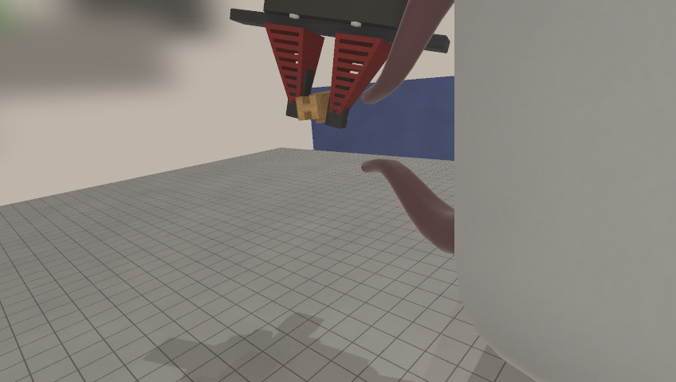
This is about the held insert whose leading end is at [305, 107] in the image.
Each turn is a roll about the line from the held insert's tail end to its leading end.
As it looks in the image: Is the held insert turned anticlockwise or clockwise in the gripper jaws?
Anticlockwise

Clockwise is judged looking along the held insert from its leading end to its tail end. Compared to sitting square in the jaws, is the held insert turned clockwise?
No
